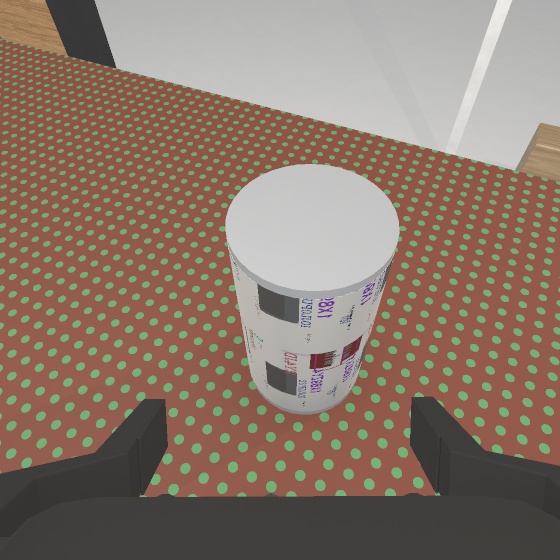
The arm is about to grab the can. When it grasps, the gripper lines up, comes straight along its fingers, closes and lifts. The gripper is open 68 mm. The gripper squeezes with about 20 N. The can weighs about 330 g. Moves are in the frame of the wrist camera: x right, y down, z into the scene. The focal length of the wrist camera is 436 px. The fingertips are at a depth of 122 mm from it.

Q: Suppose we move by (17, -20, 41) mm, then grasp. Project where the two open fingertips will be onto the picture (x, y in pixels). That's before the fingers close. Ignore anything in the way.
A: (241, 333) and (423, 331)

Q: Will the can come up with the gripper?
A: No

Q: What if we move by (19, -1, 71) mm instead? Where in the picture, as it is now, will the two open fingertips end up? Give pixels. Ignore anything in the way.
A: (250, 367) and (405, 366)

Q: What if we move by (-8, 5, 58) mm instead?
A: (183, 387) and (348, 386)

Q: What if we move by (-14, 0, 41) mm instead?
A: (159, 387) and (341, 385)

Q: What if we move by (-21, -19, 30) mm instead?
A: (128, 339) and (323, 337)
